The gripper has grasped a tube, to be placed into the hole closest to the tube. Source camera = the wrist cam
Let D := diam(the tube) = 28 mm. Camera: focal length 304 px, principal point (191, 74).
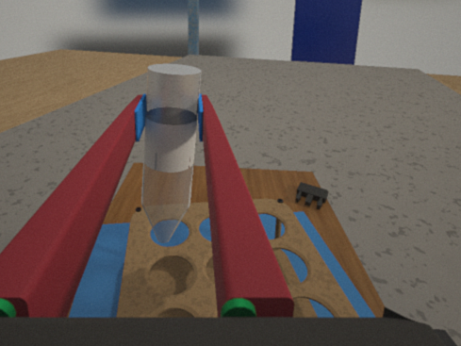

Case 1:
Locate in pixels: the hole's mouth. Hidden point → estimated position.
(171, 272)

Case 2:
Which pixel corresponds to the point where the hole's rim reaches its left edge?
(147, 274)

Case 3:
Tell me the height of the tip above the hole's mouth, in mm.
29

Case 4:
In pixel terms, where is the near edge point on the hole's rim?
(171, 293)

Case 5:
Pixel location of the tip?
(163, 238)

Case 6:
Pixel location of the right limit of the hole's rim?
(194, 270)

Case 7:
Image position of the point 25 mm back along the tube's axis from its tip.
(165, 201)

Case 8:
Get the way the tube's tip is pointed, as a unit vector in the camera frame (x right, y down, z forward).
[-0.08, 0.98, 0.21]

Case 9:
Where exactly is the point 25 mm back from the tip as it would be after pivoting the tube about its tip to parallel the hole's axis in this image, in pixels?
(162, 201)

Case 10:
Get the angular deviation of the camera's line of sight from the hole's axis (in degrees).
44

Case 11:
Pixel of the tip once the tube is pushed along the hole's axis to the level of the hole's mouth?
(164, 278)

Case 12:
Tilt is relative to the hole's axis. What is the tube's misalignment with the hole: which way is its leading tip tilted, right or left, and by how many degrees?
Left, 4 degrees

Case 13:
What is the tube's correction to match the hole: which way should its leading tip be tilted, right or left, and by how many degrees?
Right, 4 degrees

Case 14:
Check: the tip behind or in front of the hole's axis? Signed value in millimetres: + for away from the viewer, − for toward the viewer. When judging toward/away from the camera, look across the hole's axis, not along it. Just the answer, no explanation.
-4

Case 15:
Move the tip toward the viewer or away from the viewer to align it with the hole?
away

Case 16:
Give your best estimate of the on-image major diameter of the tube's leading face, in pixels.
12

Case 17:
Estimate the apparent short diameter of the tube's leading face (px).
9

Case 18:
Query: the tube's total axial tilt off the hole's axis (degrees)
4
